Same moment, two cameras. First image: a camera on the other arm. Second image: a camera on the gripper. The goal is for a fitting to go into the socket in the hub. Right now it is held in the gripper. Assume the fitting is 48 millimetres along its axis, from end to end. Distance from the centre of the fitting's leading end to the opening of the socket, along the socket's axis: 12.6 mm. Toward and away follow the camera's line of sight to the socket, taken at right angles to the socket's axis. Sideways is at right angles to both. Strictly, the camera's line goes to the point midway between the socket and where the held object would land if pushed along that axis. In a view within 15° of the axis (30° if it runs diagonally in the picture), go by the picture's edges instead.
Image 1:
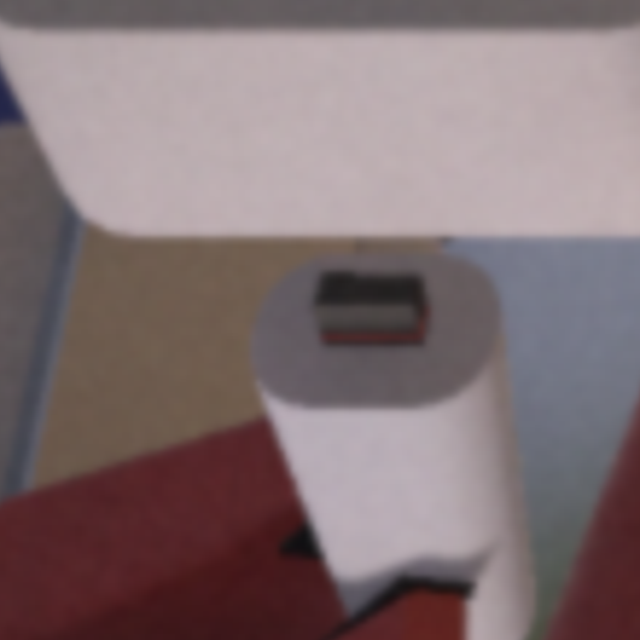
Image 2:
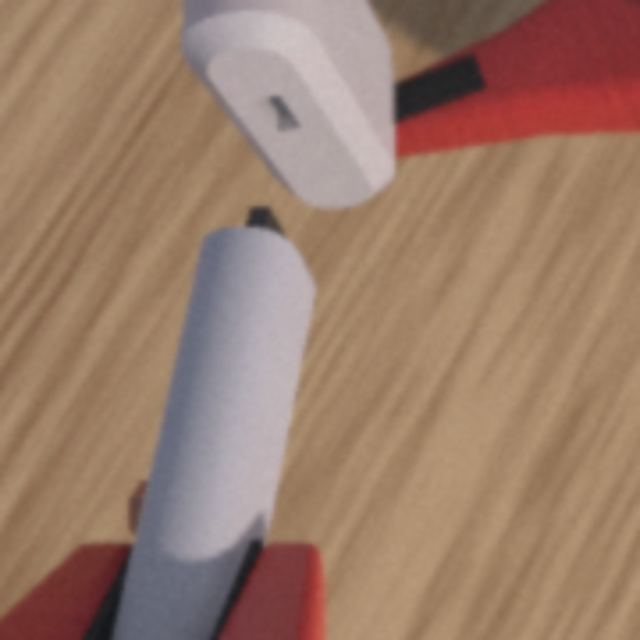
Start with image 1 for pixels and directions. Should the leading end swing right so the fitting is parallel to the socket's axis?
No
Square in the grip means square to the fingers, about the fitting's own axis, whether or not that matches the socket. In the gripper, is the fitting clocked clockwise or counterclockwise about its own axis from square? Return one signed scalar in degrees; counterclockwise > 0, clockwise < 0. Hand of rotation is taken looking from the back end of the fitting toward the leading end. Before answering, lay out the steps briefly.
Across its leading end, its midline runs from (315, 289) to (418, 289)
Square in the fingers, that would run from (314, 293) to (419, 285)
So it's rolled about 5° counterclockwise
Final answer: +5
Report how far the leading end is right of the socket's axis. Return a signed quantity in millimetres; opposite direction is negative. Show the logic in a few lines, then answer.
Leading end at (367, 289), socket at (358, 140)
Gap along the axis ≈ 12.6 mm
Pushed straight in, it lands at (311, 144)
Its miss has a component of 45.2 px left
Scale that way ≈ 23.55 px/mm
Offset = 45.2 / 23.55 = 1.9 mm
Final answer: -1.9
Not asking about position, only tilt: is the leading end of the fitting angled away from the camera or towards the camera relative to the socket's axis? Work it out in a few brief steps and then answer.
Leading end at (367, 289)
30 mm back along its center line: (421, 508)
If it were straight, that would be at (475, 569)
The difference has a component of 76.4 px away from the camera
At about 15.77 px/mm, that's 76.4 / 15.77 = 4.8 mm
Its back end leans asin(4.8 / 30) = 9° that way, so its leading end points towards the camera
Final answer: Towards
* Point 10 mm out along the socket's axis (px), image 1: (400, 257)
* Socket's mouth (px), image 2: (278, 114)
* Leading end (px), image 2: (268, 222)
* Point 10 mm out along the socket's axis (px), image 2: (276, 207)
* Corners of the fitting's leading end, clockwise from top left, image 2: (249, 205), (270, 204), (287, 237), (267, 238)
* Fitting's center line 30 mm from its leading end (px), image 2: (200, 552)
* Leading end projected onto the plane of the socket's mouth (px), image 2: (271, 101)
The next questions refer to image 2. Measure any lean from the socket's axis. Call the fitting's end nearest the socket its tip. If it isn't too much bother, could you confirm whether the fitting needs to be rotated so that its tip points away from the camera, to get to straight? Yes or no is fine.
No
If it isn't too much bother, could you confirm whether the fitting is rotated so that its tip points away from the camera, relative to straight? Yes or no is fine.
Yes
